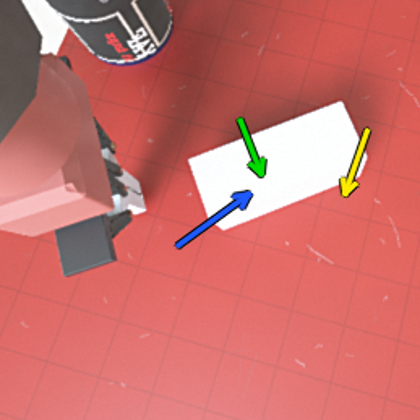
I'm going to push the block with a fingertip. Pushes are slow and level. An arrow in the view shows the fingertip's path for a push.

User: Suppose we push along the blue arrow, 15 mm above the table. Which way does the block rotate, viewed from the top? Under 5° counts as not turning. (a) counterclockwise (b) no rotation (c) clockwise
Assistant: b
